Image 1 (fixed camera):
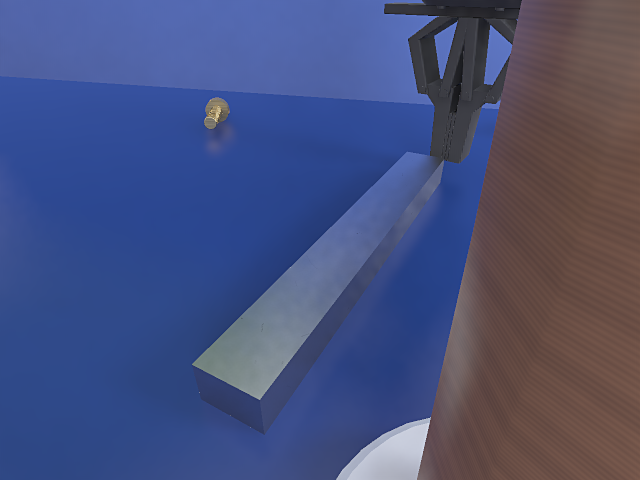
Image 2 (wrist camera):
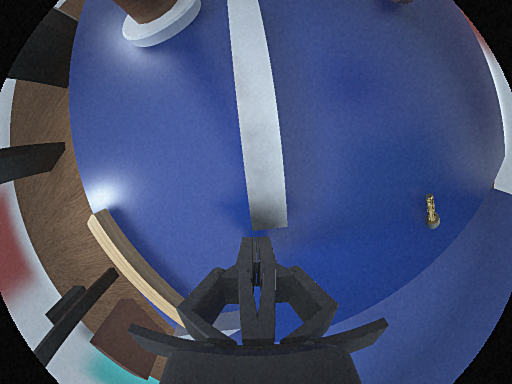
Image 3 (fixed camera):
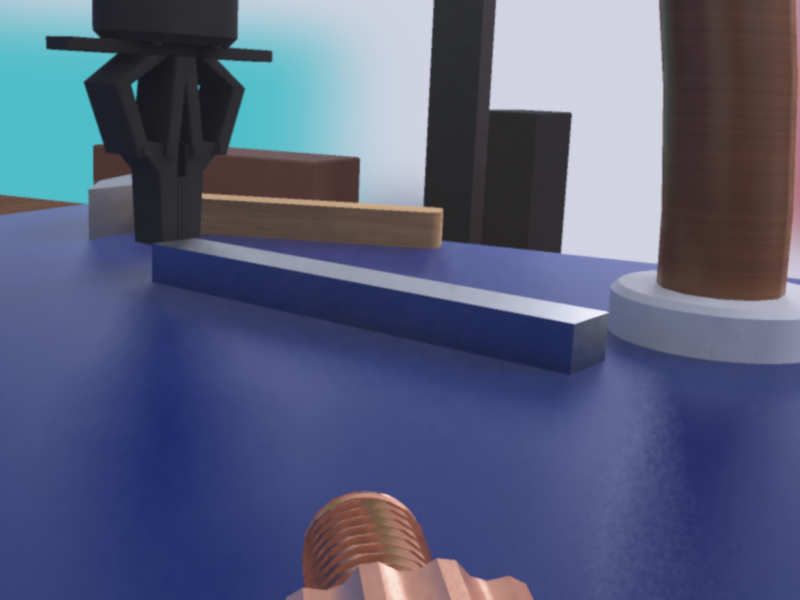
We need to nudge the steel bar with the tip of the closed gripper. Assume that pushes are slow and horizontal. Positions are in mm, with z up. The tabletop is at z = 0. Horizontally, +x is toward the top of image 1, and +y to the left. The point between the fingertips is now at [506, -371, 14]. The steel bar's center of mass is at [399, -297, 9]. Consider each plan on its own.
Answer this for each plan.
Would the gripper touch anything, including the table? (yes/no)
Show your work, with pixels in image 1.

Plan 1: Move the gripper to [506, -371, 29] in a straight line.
Path of the gripper's tip: [449, 155] to [453, 135]
Height above the table: 14 mm to 29 mm
Nothing is in the way.
Answer: no

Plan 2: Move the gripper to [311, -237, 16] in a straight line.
Path of the gripper's tip: [449, 155] to [209, 364]
Height above the table: 14 mm to 16 mm
After 9 mm, a finger hits the steel bar at [443, 164].
Answer: yes

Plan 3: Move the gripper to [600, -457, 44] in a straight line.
Path of the gripper's tip: [449, 155] to [522, 85]
Height above the table: 14 mm to 44 mm
Nothing is in the way.
Answer: no

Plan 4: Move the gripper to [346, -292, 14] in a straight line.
Path of the gripper's tip: [449, 155] to [362, 298]
Height above the table: 14 mm to 14 mm
After 9 mm, a finger hits the steel bar at [443, 164].
Answer: yes

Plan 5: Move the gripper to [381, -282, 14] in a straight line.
Path of the gripper's tip: [449, 155] to [336, 250]
Height above the table: 14 mm to 14 mm
After 9 mm, a finger hits the steel bar at [443, 164].
Answer: yes
